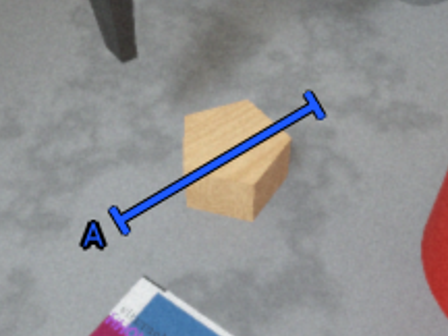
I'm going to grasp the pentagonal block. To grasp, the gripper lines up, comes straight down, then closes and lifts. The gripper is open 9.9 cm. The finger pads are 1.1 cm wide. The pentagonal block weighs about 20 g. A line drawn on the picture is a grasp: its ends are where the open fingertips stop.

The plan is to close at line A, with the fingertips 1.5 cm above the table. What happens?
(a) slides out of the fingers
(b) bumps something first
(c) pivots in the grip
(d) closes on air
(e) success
e
